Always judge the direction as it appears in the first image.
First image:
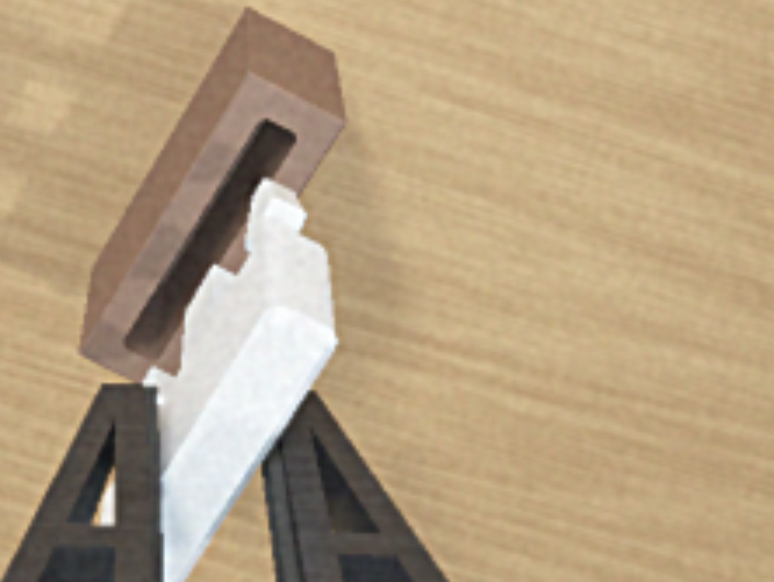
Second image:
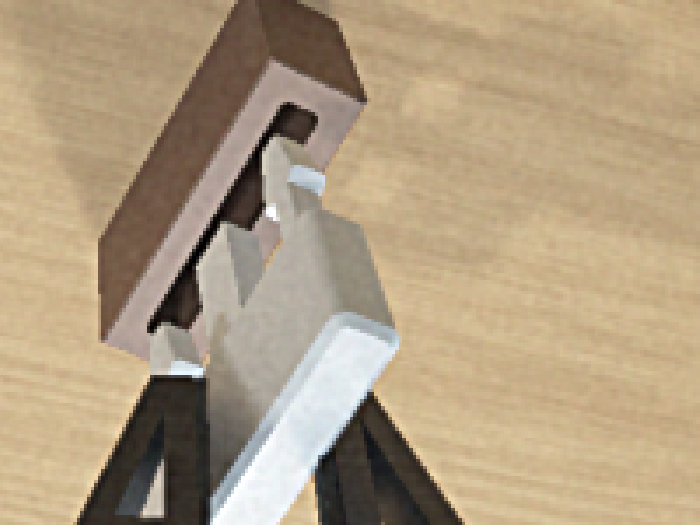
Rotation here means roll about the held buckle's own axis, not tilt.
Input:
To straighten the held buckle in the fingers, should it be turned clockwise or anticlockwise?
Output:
Anticlockwise
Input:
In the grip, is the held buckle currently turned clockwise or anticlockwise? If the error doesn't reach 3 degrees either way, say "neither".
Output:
Clockwise
